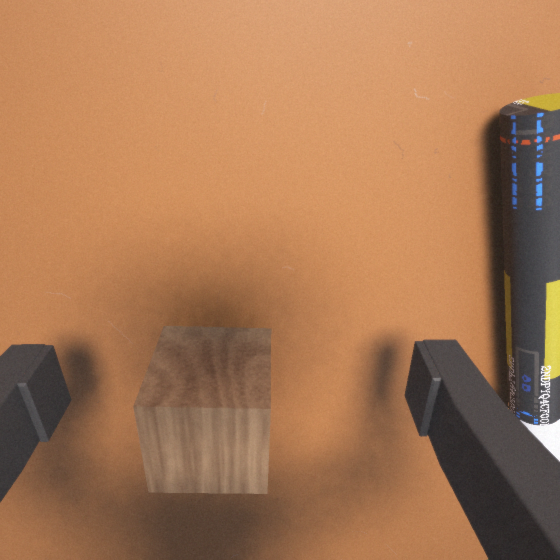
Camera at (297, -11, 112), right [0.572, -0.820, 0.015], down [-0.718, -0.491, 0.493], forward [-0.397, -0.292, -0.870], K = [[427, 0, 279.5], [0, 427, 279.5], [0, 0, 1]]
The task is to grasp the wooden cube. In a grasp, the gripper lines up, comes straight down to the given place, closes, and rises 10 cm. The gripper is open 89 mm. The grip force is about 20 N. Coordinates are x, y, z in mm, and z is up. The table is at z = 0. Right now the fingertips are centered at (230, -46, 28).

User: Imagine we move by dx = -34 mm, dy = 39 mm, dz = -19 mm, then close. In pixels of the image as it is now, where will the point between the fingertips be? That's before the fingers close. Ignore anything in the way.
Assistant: (72, 346)

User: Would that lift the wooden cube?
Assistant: No.
